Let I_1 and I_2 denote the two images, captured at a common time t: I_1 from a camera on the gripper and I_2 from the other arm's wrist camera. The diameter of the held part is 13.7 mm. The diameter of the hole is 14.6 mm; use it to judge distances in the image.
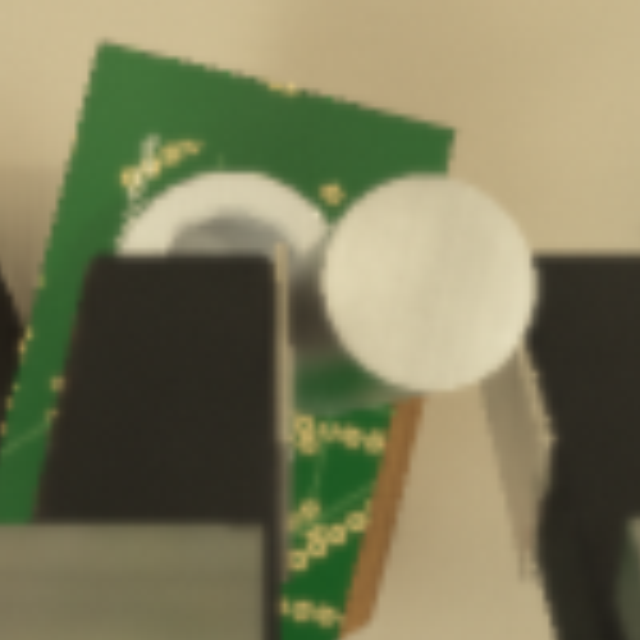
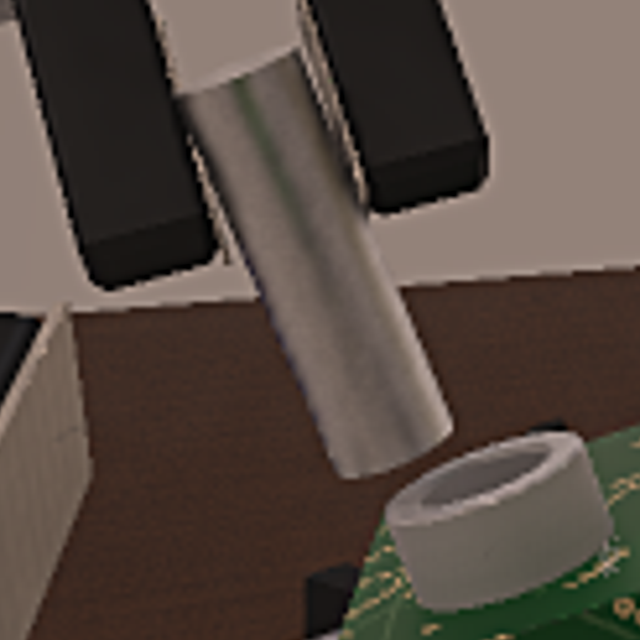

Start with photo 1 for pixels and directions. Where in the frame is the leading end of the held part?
(316, 342)

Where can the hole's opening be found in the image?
(231, 289)

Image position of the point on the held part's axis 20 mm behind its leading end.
(358, 320)

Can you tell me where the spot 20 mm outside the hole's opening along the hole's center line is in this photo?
(250, 281)

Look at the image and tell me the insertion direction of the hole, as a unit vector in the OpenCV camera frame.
[-0.09, 0.06, 0.99]

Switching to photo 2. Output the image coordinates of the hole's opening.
(482, 474)

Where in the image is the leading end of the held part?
(394, 446)

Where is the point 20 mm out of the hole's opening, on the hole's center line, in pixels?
(416, 301)

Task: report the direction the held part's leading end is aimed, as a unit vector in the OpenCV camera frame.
[0.35, 0.90, 0.28]

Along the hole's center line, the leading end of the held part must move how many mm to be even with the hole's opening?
5.3 mm

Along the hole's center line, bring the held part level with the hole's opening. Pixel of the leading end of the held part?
(411, 490)

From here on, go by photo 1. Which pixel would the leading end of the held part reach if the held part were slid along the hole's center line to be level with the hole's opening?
(309, 342)

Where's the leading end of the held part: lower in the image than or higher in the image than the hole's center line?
lower

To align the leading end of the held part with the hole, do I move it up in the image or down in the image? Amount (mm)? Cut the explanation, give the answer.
5.0 mm up

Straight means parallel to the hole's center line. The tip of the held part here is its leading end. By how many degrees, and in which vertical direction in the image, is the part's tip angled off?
5° down

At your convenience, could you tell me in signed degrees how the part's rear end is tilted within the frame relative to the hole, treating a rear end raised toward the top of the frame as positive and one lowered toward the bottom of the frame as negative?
+5°

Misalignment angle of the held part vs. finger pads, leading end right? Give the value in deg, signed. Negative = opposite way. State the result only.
-7

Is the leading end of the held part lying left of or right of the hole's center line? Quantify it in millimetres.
7.5 mm right

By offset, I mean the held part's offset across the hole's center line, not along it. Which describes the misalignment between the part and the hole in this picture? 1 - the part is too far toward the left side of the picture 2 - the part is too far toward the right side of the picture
2
